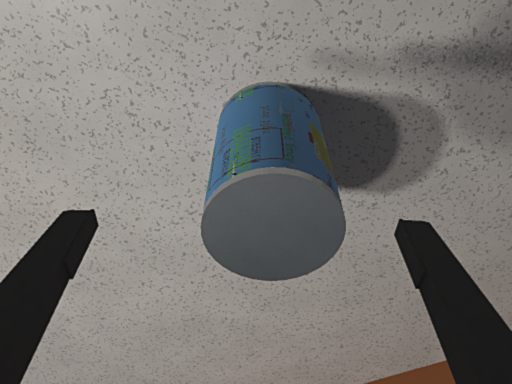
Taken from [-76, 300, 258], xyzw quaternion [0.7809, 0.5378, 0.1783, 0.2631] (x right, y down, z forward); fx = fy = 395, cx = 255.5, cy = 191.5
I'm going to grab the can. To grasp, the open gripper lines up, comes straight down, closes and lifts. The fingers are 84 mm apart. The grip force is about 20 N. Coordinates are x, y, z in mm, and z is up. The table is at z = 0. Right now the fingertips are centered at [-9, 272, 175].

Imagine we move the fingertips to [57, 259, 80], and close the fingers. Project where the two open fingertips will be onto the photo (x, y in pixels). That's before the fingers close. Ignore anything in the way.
[200, 196] and [346, 200]

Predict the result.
It's held firmly, and lifts cleanly.

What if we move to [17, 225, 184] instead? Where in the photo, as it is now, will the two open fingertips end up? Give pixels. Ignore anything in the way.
[13, 332] and [273, 339]

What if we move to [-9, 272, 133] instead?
[134, 142] and [364, 149]

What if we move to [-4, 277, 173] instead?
[122, 219] and [414, 228]

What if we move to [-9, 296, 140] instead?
[191, 129] and [439, 138]
